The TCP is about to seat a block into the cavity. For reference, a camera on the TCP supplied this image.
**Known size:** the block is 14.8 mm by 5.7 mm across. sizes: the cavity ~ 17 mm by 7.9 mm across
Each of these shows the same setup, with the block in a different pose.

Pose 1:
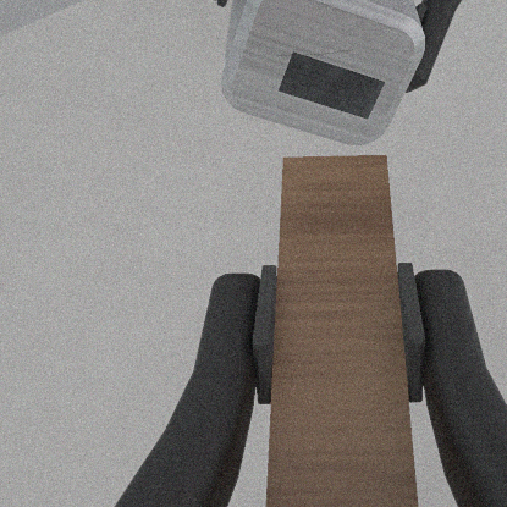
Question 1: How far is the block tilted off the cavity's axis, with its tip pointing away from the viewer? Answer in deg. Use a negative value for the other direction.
-7.4
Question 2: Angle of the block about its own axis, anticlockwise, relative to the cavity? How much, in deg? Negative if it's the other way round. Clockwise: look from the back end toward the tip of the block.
22.3
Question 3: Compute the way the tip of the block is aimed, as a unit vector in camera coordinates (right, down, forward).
[0.01, -0.70, 0.71]
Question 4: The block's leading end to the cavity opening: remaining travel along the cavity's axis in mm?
28.8 mm

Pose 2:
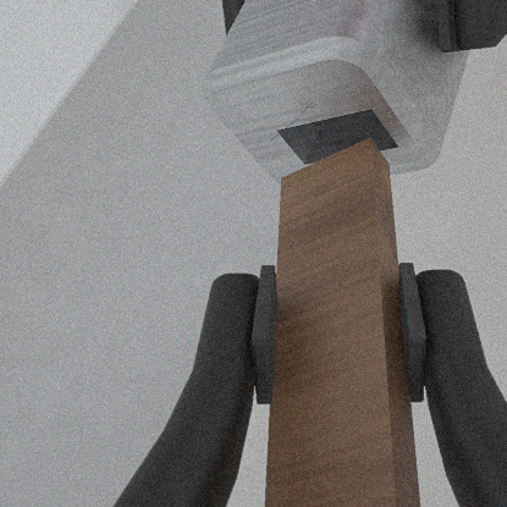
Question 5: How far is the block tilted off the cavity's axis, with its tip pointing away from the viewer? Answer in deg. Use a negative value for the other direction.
15.2
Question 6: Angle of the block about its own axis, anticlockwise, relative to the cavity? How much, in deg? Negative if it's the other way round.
-1.0
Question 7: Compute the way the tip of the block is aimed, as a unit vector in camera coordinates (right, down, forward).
[0.01, -0.70, 0.71]
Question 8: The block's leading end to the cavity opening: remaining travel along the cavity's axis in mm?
3.9 mm

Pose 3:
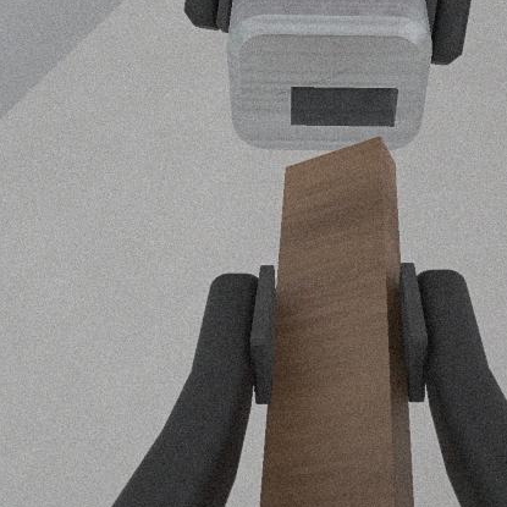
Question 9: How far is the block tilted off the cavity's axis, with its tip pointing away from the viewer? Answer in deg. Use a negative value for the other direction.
-0.3
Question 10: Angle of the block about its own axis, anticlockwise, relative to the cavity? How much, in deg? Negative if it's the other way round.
26.2
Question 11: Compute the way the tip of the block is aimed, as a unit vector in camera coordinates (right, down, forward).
[0.03, -0.74, 0.67]
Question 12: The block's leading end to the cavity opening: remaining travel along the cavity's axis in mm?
17.0 mm
